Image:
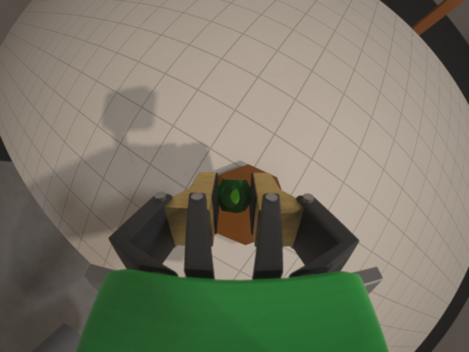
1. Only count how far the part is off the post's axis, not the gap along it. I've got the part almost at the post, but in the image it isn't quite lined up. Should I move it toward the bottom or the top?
bottom

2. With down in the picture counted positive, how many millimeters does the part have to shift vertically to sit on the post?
4.8 mm

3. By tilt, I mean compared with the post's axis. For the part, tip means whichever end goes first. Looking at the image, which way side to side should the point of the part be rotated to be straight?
Left

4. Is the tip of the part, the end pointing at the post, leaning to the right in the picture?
Yes
